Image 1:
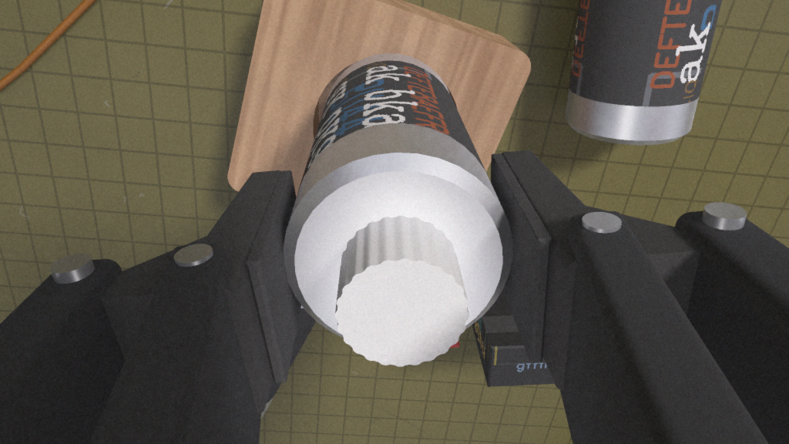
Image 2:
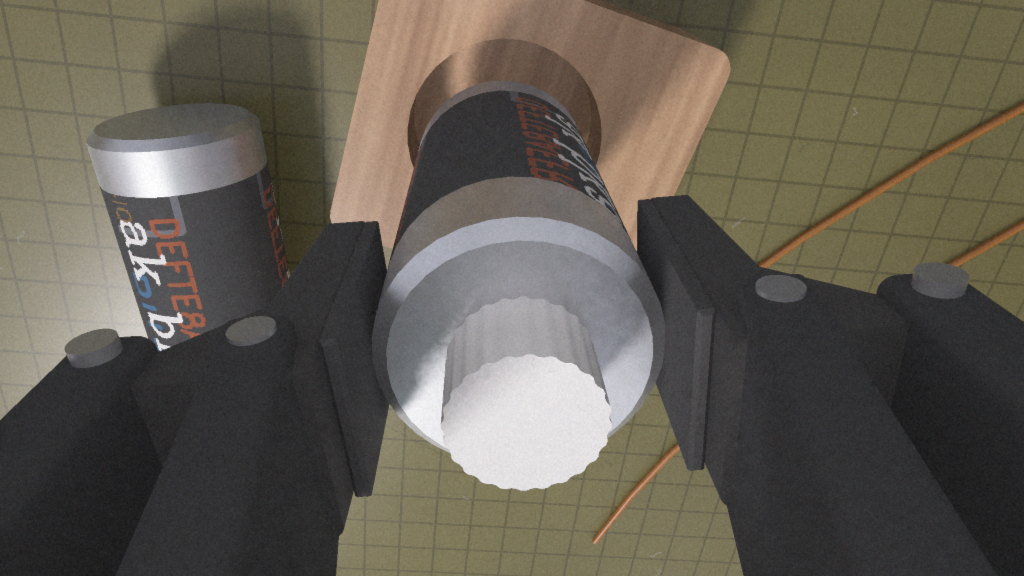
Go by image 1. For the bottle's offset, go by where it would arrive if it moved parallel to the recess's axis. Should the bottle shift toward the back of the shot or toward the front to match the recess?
Toward the back

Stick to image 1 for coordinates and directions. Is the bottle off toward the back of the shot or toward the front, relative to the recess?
Toward the front

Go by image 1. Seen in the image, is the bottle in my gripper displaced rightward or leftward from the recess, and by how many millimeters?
Rightward, 1.0 mm
